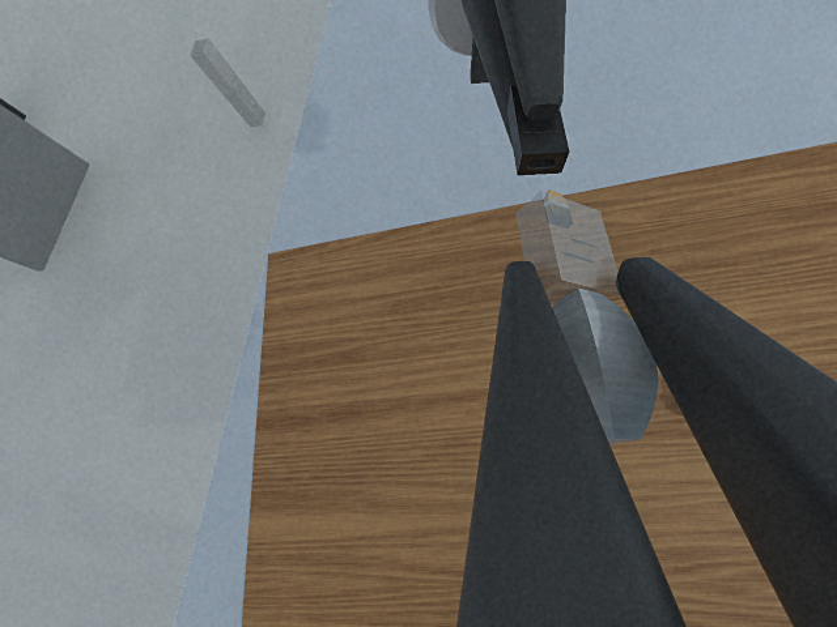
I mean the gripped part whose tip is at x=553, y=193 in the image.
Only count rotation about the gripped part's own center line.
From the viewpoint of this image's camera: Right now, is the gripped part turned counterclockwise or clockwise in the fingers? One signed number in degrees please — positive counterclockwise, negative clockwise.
-29
